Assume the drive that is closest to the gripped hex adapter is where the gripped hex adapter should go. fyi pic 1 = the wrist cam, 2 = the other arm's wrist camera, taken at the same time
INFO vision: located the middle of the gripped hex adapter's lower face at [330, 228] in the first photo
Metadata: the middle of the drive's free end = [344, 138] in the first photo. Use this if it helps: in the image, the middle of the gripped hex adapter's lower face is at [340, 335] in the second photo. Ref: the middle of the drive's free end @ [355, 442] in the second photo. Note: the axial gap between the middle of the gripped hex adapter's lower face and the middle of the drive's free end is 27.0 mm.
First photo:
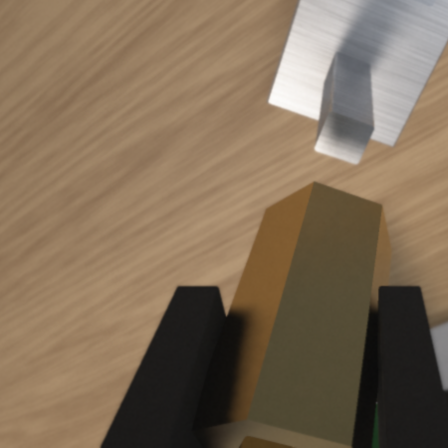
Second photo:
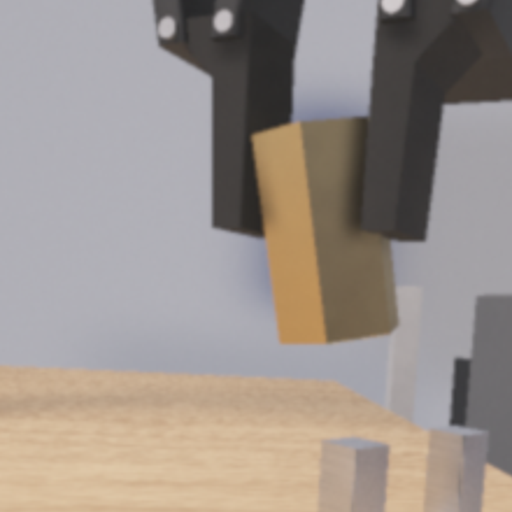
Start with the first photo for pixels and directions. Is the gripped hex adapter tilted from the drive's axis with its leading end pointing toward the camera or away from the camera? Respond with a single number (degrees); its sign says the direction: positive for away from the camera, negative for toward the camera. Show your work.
Leading end at [330, 228]
30 mm back along its center line: [303, 351]
If it were straight, that would be at [323, 338]
The difference has a component of 16.1 px away from the camera
At about 3.37 px/mm, that's 16.1 / 3.37 = 4.8 mm
Its back end leans asin(4.8 / 30) = 9° that way, so its leading end points toward the camera
Answer: -9
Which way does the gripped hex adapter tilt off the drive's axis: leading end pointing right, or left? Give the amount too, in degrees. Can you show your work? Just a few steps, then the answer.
Leading end at [330, 228]
30 mm back along its center line: [303, 351]
If it were straight, that would be at [323, 338]
The difference has a component of 20.0 px left
At about 5.53 px/mm, that's 20.0 / 5.53 = 3.6 mm
Its back end leans asin(3.6 / 30) = 7° that way, so its leading end points right
Answer: Right, 7°
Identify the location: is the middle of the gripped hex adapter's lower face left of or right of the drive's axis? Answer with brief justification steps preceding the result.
Leading end at [330, 228], drive at [344, 138]
Gap along the axis ≈ 27.0 mm
Pushed straight on, it lands at [334, 164]
Its miss has a component of 8.0 px left
Scale that way ≈ 3.71 px/mm
Offset = 8.0 / 3.71 = 2.2 mm
Answer: Left
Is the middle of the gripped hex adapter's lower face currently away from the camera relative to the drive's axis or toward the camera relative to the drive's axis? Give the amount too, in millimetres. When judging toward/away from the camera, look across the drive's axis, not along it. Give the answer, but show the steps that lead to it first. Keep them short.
The first photo: leading end at [330, 228], drive at [344, 138]
The second photo: leading end at [340, 335], drive at [355, 442]
Let g be the gap along the axis, d the offset away from the first photo's camera, and s the offset to the right in the first photo
s ≈ -2.2 mm
In the first photo it looks 20.6 mm out along the axis: 0.5 g + 0.87 d + 0.01 s = 20.6
In the second photo it looks 25.4 mm out along the axis: 0.98 g - 0.16 d - 0.07 s = 25.4
Solving: g = 27.1 mm, d = 8.1 mm
Answer: Away, 8.1 mm
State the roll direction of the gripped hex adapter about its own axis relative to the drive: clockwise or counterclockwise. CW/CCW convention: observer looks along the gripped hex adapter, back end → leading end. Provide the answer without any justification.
Counterclockwise
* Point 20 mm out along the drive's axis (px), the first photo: [342, 182]
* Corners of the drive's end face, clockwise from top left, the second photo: [320, 440], [354, 436], [391, 444], [357, 449]
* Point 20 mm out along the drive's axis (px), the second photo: [361, 363]
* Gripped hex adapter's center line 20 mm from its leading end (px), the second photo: [330, 251]
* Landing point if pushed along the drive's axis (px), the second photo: [333, 445]
